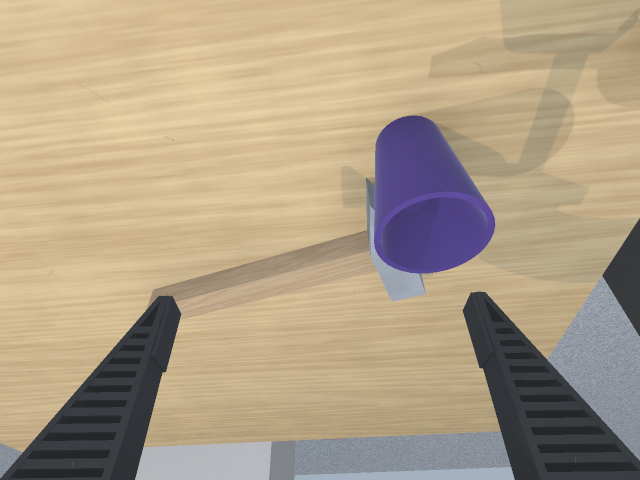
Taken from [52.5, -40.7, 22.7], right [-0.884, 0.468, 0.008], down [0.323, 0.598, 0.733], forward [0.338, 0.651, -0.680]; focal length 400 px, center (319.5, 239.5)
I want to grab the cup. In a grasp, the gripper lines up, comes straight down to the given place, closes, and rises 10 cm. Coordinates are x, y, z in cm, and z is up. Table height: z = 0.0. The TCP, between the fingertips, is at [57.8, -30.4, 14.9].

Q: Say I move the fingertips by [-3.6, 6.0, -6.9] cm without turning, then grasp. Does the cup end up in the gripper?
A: Yes.

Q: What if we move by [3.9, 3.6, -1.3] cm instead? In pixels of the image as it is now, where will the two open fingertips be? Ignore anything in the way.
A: [174, 341] and [391, 338]

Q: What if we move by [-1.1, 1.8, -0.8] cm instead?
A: [238, 302] and [500, 299]
